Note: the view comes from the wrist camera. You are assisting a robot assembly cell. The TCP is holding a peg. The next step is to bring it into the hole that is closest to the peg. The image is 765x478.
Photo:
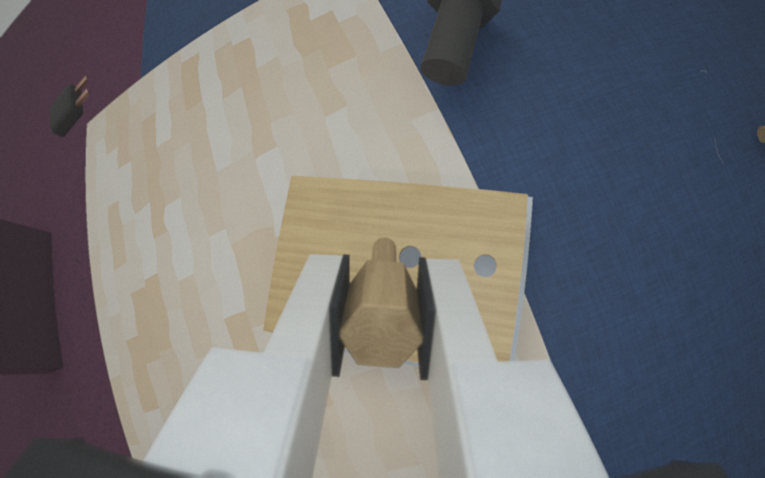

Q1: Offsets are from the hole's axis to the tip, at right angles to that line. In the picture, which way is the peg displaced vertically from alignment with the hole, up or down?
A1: Up
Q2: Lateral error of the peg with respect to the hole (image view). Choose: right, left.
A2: Left
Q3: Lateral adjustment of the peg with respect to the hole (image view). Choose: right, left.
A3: Right
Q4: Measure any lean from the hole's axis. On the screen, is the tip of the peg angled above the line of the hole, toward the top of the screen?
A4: Yes
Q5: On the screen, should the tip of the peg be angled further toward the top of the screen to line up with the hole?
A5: No
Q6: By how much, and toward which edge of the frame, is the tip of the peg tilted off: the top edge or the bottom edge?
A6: 32° toward the top edge
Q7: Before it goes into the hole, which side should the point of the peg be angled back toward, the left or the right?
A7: It should be angled back toward the right.
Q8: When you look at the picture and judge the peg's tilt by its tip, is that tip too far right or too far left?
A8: The tip is too far left.
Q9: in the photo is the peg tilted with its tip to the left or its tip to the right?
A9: left
